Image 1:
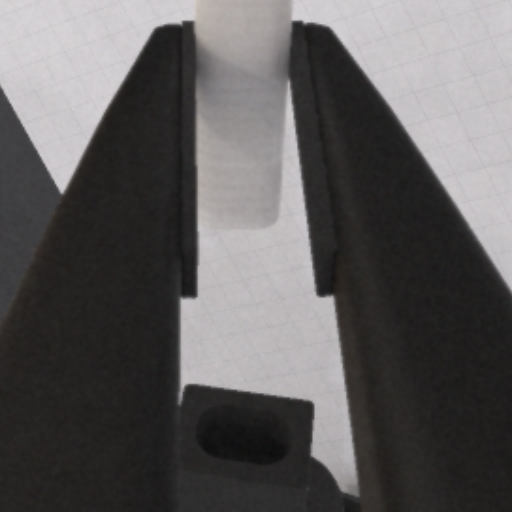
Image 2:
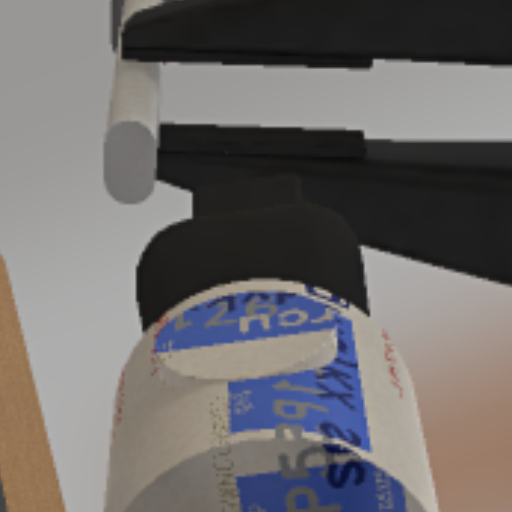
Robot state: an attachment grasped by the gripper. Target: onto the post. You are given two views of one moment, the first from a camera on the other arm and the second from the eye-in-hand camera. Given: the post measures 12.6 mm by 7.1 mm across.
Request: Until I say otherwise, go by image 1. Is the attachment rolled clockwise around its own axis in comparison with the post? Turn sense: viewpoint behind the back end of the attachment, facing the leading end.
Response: No
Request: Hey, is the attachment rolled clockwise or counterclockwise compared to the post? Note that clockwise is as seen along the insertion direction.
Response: Counterclockwise
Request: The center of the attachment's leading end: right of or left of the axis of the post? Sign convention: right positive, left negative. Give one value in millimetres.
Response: 2.2
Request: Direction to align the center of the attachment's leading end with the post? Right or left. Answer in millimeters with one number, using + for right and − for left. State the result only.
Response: -2.2
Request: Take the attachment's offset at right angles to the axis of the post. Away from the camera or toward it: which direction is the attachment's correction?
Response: Away from the camera.
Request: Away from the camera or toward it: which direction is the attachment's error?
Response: Toward the camera.
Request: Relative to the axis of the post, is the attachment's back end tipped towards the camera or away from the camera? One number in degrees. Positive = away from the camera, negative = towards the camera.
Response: 0.0
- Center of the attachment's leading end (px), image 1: (243, 434)
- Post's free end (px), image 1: (236, 210)
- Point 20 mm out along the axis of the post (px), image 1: (233, 308)
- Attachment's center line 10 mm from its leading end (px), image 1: (241, 479)
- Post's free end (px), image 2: (129, 163)
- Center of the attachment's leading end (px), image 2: (255, 247)
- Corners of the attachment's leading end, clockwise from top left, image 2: (191, 186), (299, 171), (318, 305), (214, 320)
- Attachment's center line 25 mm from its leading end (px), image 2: (261, 340)
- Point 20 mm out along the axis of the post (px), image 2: (123, 222)
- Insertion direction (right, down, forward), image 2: [-0.02, -0.49, 0.87]
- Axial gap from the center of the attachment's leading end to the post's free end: 24.8 mm
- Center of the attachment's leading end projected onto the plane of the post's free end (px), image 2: (251, 171)
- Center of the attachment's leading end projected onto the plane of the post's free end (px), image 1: (249, 310)
